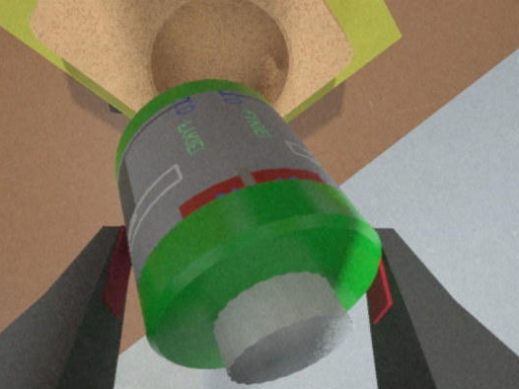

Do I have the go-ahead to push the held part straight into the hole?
No. Swing the held part's tail end 16° to the left and 5° away from the viewer, pivoting on its leading end. Move the held part 9.1 mm to the right and 4.9 mm away from the viewer. Then slide it straight in.
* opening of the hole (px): (220, 75)
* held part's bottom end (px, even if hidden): (203, 162)
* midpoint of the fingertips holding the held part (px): (245, 238)
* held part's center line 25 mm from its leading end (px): (222, 204)
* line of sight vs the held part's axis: 38°
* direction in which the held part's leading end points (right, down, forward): [-0.32, -0.71, 0.62]
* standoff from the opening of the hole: 72.5 mm
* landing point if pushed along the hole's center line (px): (202, 66)
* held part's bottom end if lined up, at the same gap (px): (226, 171)
